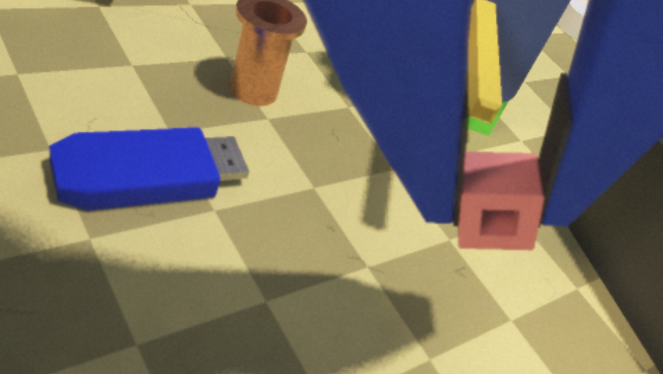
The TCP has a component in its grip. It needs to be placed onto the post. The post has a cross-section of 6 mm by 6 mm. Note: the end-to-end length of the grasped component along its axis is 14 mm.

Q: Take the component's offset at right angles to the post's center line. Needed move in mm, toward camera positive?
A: 4.2 mm
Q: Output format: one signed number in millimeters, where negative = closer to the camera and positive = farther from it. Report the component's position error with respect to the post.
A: 4.2
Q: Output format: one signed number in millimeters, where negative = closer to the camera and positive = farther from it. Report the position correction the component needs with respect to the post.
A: -4.2
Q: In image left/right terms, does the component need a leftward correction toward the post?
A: Yes
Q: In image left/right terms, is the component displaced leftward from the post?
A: No
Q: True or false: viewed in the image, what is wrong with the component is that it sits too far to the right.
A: True
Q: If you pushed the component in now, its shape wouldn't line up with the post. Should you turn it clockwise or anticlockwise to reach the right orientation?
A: Turn it clockwise.
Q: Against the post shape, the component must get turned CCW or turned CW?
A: CW
